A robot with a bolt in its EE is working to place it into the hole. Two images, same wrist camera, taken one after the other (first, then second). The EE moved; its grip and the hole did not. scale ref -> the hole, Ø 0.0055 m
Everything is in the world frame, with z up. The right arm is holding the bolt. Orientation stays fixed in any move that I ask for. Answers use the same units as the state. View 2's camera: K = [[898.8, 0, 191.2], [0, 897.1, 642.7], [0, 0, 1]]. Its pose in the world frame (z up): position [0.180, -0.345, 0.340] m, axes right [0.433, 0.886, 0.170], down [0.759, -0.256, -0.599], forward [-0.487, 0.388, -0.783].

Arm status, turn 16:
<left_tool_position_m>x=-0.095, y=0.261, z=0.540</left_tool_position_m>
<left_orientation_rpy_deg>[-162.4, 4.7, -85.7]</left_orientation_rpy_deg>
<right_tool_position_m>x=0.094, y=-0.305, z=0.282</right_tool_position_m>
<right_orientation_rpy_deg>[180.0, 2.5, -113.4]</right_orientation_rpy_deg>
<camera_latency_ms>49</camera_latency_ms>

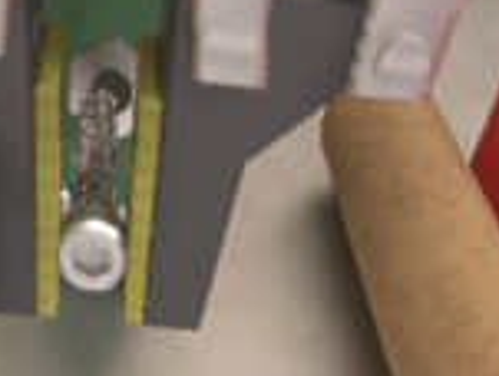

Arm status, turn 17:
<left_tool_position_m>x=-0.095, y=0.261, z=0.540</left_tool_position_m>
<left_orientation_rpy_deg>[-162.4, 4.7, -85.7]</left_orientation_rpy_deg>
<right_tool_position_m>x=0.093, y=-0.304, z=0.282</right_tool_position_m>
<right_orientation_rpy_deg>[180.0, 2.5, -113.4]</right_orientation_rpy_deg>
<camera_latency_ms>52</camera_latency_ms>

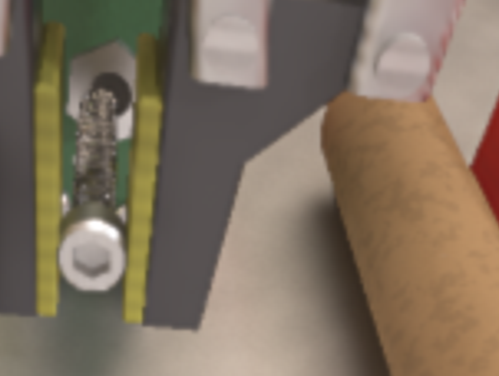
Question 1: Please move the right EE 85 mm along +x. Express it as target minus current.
x=0.085, y=0.000, z=0.000
